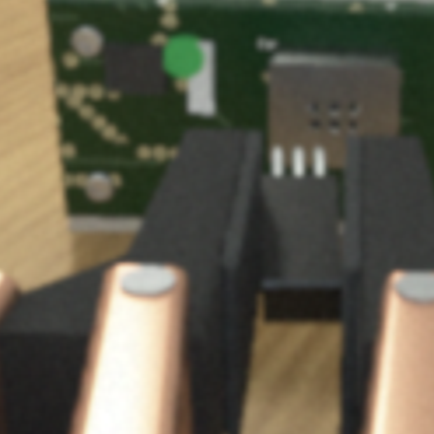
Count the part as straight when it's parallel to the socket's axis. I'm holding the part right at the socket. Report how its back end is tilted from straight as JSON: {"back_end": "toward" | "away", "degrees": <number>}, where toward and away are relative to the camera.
{"back_end": "away", "degrees": 11.8}
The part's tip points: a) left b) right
a
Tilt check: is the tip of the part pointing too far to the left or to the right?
left
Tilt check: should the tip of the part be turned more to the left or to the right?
right
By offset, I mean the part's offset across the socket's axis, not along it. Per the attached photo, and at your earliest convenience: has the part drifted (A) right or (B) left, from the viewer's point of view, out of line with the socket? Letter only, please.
B
